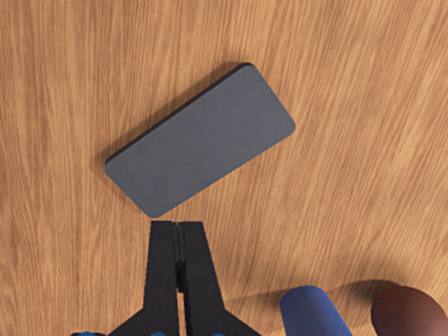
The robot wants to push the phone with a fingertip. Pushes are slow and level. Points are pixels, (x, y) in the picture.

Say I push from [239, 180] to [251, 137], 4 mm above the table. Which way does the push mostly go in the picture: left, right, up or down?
up

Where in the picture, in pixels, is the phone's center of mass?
[196, 146]

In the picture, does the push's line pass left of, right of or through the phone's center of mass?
Right of it

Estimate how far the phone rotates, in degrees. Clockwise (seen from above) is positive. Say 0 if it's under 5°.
-17
